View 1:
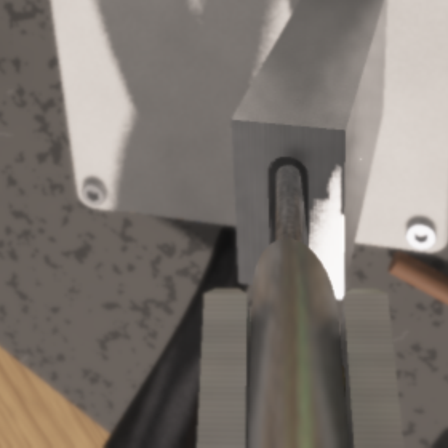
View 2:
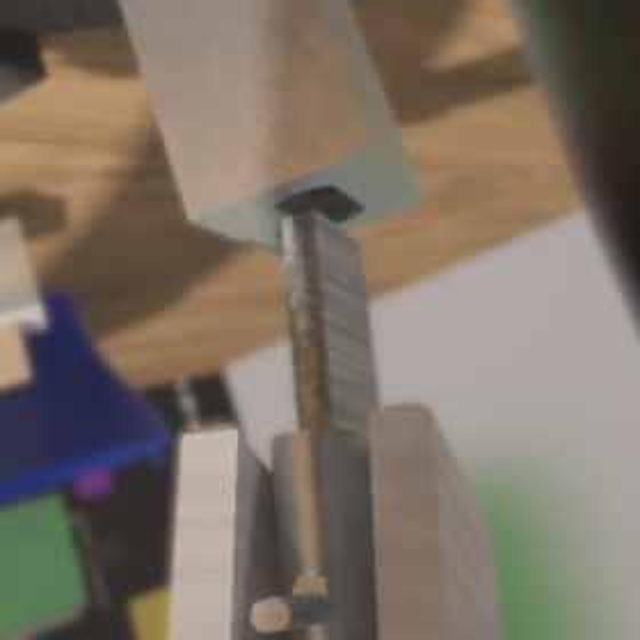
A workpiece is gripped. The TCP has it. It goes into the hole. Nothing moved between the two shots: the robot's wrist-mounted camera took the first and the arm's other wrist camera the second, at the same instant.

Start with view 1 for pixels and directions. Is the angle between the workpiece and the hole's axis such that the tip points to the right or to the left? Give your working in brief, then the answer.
Tip at (292, 207)
30 mm back along its center line: (298, 403)
If it were straight, that would be at (234, 372)
The difference has a component of 71.8 px to the right
At about 10.05 px/mm, that's 71.8 / 10.05 = 7.1 mm
Its back end leans asin(7.1 / 30) = 14° that way, so its tip points to the left
So: Left
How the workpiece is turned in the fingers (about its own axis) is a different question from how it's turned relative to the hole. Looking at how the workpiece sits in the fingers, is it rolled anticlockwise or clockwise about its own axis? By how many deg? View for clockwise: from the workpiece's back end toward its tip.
Anticlockwise, 5°
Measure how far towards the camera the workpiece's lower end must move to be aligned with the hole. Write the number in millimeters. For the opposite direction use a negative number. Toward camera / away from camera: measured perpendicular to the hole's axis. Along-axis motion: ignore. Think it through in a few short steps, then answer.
View 1: tip at (292, 207), hole at (288, 211)
View 2: tip at (321, 229), hole at (321, 209)
Let g be the gap along the axis, d the offset away from view 1's camera, and s the offset to the right in view 1
s ≈ 0.3 mm
In view 1 it looks -0.8 mm out along the axis: 0.59 g + 0.81 d = -0.8
In view 2 it looks 1.6 mm out along the axis: 0.98 g - 0.2 d - 0.03 s = 1.6
Solving: g = 1.3 mm, d = -1.9 mm
So: -1.9
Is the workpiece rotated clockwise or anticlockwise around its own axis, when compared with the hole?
Anticlockwise
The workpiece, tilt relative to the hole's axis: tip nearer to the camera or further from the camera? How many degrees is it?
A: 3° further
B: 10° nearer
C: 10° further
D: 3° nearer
D
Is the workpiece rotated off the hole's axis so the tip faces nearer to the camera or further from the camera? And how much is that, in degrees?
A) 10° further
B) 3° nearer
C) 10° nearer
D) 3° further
B
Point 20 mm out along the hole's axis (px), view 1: (253, 309)
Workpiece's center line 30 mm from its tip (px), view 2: (361, 610)
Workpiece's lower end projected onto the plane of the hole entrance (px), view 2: (316, 215)
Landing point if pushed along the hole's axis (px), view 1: (294, 201)
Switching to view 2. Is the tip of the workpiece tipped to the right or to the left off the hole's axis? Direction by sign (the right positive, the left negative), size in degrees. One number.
+13
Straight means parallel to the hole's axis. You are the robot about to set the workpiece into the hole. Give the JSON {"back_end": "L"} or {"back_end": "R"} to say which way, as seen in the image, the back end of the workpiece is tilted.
{"back_end": "L"}
